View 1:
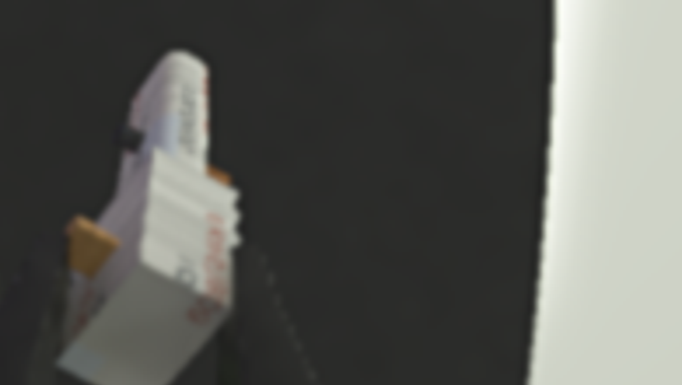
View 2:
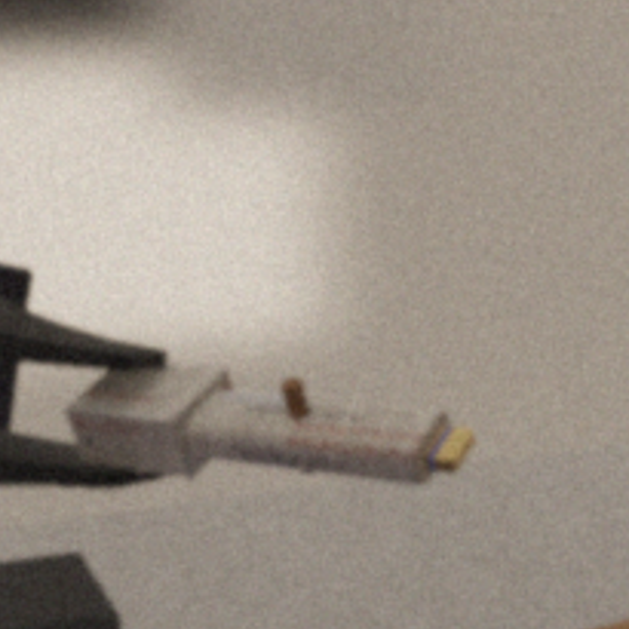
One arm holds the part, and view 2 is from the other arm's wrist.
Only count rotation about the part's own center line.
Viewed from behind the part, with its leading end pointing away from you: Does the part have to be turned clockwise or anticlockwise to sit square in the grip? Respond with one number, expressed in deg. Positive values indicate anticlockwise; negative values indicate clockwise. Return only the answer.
28.6

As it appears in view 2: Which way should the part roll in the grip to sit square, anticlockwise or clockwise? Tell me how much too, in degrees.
clockwise, 28.6°

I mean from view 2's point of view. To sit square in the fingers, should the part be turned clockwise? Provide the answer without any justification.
yes
